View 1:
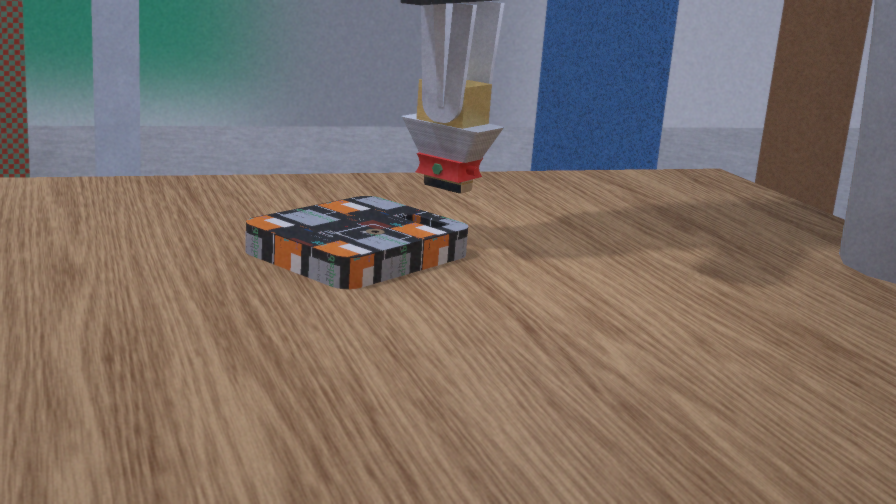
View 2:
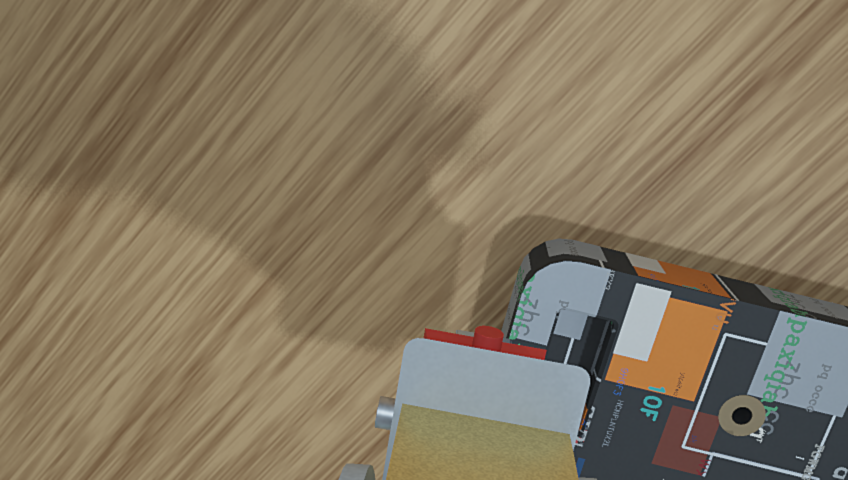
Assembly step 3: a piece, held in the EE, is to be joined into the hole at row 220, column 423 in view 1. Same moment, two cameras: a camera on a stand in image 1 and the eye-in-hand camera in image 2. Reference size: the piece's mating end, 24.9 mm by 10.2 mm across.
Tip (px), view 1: (447, 187)
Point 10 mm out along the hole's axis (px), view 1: (424, 201)
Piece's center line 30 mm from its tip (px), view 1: (451, 131)
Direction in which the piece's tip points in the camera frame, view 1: [-0.07, 0.95, 0.29]
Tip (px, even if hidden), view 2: (472, 391)
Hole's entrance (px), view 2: (570, 373)
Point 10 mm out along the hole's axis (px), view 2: (575, 397)
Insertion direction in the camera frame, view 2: [0.08, -0.29, 0.96]
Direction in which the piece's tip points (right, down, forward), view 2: [0.08, -0.29, 0.96]
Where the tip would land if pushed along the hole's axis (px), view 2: (473, 359)
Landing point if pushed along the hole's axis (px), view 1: (445, 213)

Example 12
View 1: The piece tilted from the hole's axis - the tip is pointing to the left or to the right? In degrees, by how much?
0°

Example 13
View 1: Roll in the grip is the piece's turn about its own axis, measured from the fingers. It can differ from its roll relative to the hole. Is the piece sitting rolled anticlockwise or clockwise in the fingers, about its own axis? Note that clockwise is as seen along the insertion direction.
Clockwise

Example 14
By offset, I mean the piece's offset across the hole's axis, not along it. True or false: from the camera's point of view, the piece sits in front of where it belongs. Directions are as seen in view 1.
False

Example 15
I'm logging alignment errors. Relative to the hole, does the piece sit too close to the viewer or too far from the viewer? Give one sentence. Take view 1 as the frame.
It sits too far from the viewer.

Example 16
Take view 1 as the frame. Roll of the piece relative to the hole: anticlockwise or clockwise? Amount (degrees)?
Anticlockwise, 4°

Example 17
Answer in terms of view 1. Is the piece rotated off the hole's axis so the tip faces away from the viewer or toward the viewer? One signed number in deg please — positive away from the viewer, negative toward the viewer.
0

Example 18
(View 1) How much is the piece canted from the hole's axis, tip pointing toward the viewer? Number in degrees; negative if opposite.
0

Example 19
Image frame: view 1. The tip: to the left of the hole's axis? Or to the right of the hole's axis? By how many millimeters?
Right, 11.2 mm

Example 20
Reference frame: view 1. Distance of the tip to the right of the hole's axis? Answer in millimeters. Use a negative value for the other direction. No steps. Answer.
11.2

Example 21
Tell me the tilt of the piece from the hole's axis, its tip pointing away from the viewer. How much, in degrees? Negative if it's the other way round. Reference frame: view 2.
0

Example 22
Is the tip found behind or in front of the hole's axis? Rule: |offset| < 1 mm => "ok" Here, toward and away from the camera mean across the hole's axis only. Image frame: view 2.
In front
